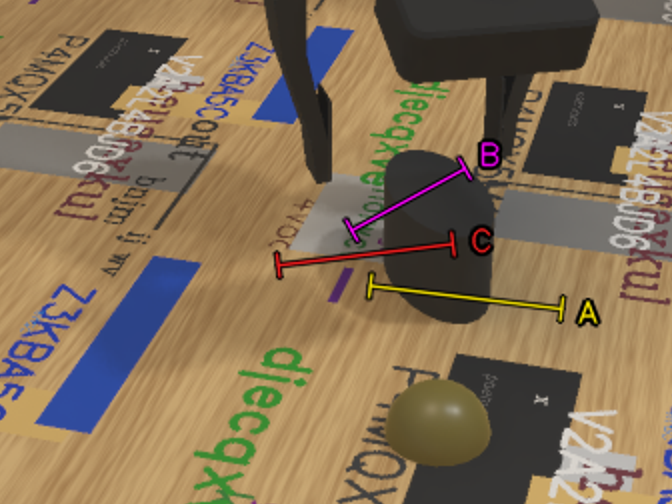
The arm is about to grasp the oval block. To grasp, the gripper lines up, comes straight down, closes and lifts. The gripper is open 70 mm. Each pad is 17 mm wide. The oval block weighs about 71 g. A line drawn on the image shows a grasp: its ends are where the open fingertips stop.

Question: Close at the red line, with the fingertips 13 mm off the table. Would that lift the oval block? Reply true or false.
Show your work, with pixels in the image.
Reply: Open fingertips: (278, 265) and (452, 244)
Way in: a finger hits the oval block at (462, 198).
Answer: false
